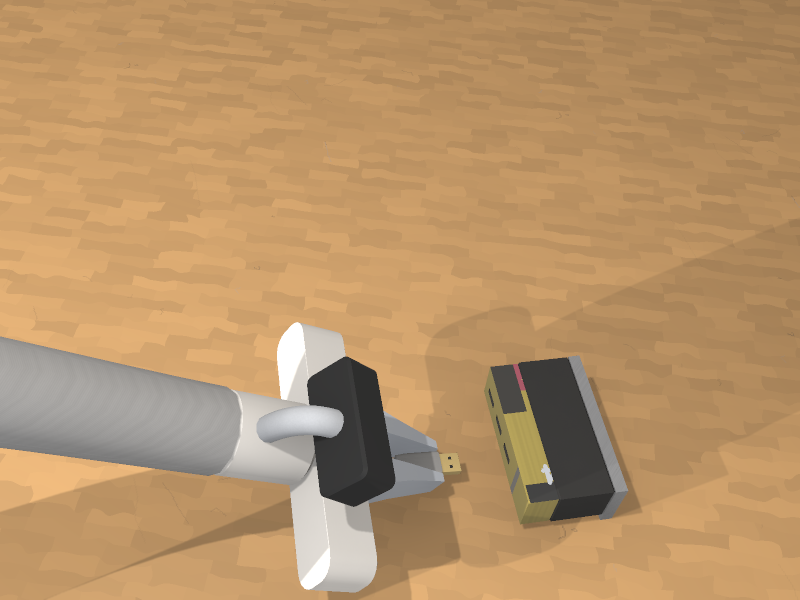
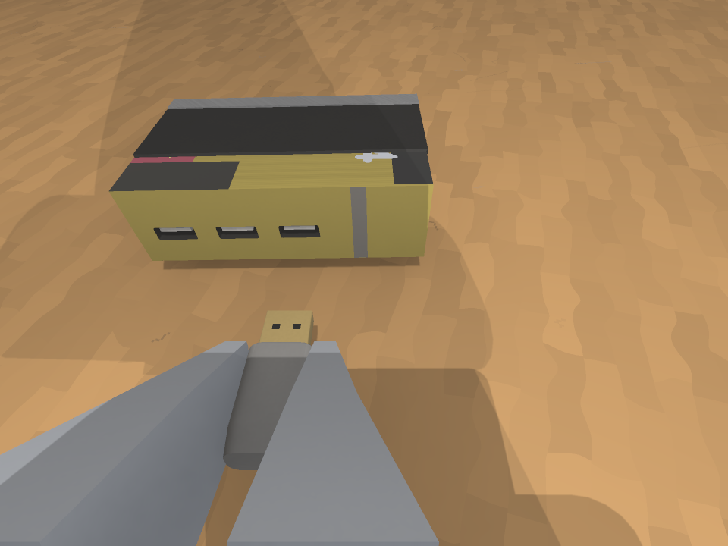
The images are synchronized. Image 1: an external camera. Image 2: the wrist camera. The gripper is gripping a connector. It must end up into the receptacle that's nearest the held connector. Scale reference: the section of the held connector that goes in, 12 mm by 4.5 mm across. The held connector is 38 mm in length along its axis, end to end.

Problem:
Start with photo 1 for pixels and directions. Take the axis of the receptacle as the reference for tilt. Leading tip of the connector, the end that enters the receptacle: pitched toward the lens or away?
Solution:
Away

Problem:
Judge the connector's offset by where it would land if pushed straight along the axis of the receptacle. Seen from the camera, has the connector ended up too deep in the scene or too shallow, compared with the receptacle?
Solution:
Too deep

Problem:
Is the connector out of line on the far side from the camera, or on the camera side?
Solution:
On the far side from the camera, 3.8 mm.

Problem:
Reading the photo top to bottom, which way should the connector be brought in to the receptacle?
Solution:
Toward the top

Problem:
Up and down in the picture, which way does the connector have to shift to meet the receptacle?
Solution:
Up

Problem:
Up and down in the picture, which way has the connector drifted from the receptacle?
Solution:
Down

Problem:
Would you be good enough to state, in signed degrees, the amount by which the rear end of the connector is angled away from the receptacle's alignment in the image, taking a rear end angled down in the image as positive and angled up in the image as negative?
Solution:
-3°
